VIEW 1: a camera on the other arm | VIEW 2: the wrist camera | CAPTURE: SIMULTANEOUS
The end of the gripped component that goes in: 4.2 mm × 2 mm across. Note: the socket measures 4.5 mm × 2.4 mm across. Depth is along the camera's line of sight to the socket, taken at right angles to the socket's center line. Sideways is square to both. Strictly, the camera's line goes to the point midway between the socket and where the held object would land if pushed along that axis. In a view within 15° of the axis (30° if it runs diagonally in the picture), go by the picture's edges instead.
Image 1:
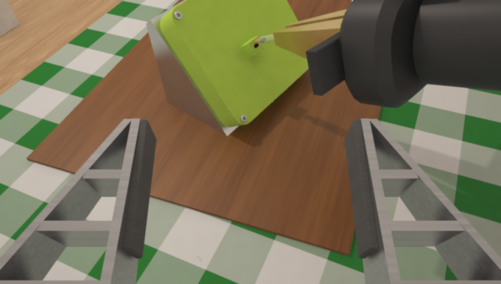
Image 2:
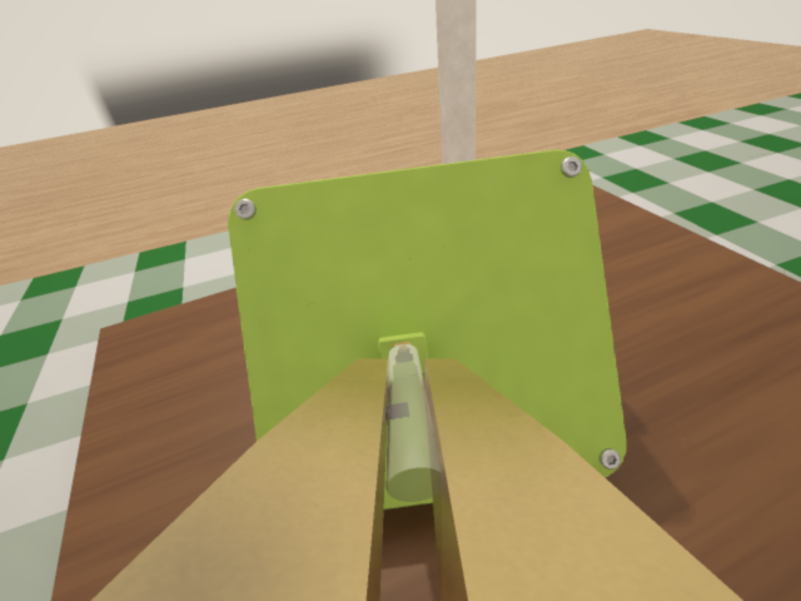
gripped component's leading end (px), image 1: [255, 41]
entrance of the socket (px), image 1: [256, 45]
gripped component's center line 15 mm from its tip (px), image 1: [270, 38]
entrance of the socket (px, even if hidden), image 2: [404, 357]
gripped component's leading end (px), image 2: [402, 346]
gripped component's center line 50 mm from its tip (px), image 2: [411, 442]
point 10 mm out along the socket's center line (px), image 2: [405, 362]
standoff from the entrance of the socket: 0.12 cm
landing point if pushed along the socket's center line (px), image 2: [402, 346]
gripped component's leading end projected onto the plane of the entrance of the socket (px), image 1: [254, 42]

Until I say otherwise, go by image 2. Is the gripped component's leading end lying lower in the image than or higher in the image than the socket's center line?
higher

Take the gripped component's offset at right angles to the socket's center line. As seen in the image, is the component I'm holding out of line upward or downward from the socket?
upward

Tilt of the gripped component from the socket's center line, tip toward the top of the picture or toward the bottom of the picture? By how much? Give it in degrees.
up, 9°

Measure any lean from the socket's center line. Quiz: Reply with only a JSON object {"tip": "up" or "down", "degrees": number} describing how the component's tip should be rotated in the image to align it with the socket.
{"tip": "down", "degrees": 9}

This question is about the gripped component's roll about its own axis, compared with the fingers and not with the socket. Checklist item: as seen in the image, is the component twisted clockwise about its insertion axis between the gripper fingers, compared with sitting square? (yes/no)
No

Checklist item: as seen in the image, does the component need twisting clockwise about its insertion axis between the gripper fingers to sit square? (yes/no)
Yes
